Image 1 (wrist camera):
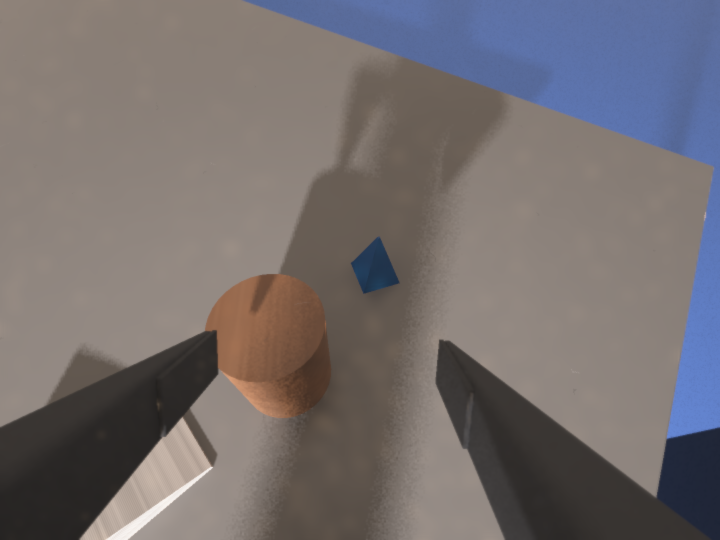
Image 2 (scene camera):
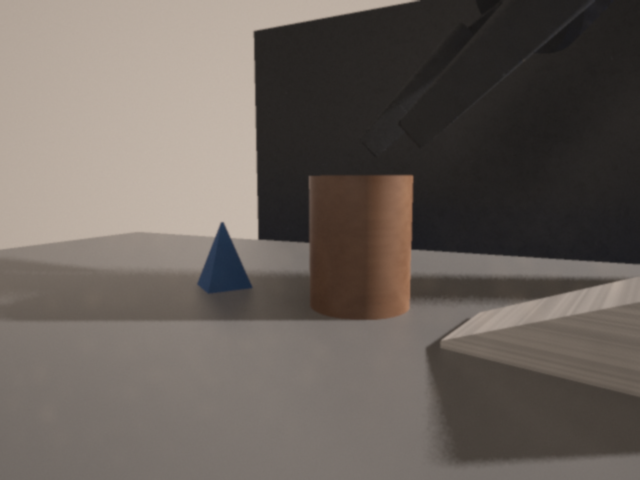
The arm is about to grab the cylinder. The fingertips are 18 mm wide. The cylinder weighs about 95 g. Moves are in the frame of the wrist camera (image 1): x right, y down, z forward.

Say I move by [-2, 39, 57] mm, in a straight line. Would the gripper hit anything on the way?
Yes.

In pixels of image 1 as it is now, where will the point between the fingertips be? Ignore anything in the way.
[333, 402]
